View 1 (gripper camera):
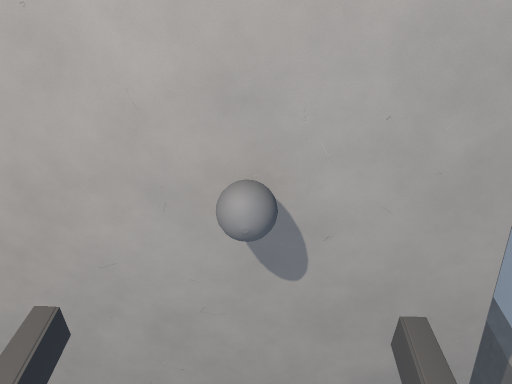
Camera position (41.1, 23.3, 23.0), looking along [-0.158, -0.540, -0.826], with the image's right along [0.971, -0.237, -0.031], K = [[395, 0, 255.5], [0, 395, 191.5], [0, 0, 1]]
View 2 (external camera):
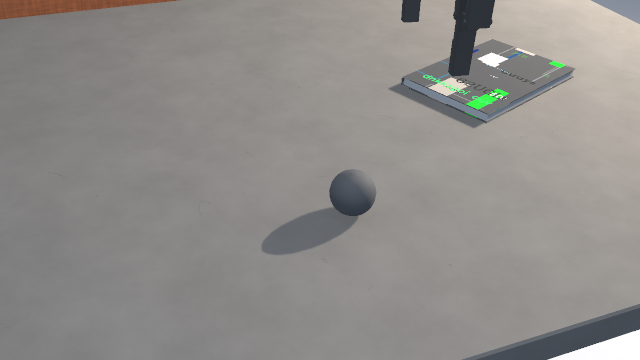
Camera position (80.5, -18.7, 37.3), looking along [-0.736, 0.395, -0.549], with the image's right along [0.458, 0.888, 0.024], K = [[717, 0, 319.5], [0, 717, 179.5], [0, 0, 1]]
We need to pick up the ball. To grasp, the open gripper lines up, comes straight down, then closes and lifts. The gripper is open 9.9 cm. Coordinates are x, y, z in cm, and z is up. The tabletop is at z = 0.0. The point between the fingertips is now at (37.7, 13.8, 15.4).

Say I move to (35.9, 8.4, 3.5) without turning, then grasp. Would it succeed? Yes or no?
No
